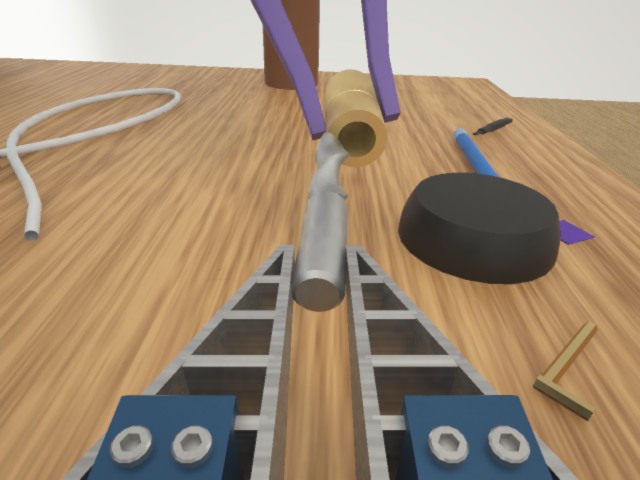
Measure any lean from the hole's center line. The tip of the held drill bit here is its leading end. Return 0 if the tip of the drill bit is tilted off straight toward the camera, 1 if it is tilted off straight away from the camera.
1

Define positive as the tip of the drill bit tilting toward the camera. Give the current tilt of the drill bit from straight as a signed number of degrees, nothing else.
-3

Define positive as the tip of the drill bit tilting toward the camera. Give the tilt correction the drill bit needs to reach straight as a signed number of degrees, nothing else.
3

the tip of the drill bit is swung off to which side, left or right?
right

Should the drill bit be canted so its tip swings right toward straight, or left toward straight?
Left

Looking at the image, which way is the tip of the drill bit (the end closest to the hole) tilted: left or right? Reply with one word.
right

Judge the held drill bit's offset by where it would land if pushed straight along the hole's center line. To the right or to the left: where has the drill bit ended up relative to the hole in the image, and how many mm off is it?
To the left, 9 mm

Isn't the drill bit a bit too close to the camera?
Yes
